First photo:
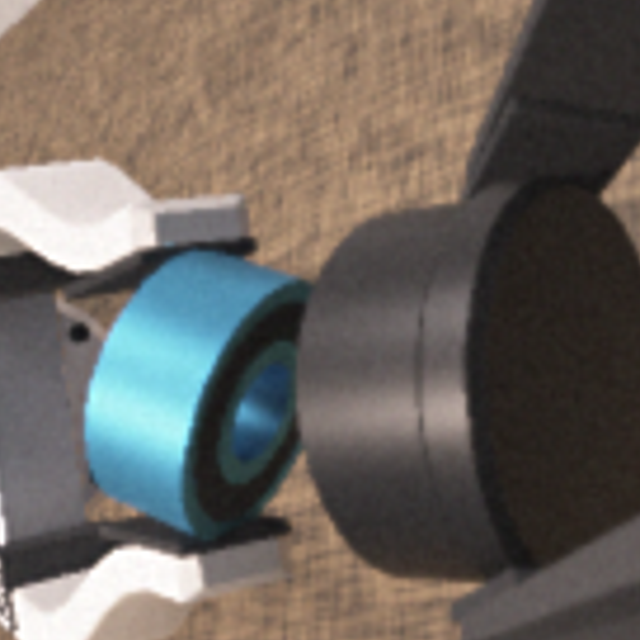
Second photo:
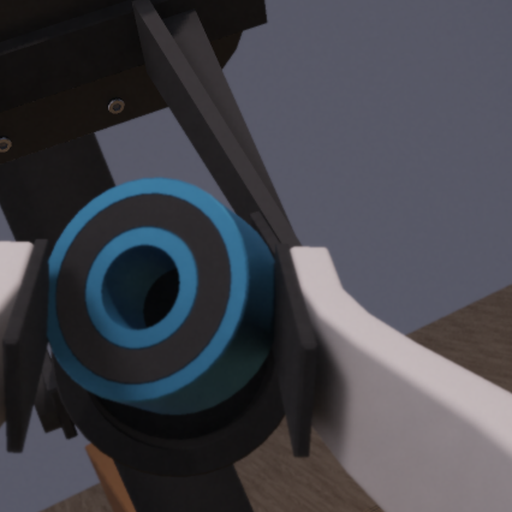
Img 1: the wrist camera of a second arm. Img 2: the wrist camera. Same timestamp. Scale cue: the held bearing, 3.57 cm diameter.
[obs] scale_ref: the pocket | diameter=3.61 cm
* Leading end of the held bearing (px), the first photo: (262, 412)
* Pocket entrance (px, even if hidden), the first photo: (415, 394)
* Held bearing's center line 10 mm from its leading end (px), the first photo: (199, 388)
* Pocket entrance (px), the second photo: (177, 350)
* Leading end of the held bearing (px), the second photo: (179, 307)
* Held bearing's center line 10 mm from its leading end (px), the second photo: (153, 294)
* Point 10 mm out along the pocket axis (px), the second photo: (177, 353)
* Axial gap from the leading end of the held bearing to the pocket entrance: 18.4 mm
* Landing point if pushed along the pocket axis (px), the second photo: (179, 306)
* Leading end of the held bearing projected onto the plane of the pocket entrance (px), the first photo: (377, 404)
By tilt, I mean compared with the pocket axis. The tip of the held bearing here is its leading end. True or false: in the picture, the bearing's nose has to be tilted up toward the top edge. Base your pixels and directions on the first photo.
True
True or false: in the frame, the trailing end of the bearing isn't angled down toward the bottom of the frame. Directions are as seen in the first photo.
True
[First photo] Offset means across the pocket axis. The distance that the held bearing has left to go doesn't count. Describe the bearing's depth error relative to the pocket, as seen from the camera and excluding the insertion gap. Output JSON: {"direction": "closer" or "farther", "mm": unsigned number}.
{"direction": "closer", "mm": 8.1}
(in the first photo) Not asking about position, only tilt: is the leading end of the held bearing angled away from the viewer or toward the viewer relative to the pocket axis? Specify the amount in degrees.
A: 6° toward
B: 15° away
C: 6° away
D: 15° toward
B
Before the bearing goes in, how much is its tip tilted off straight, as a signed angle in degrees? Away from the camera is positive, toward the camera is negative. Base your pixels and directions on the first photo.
+15°
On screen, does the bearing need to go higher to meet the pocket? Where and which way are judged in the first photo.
Yes
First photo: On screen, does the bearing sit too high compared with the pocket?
No
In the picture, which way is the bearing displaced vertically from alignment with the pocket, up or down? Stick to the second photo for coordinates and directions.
Up
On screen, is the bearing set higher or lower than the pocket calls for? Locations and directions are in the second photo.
higher
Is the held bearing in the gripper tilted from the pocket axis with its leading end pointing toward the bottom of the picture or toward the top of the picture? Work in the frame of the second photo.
Down
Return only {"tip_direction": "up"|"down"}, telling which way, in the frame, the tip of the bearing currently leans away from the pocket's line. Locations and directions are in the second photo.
{"tip_direction": "down"}
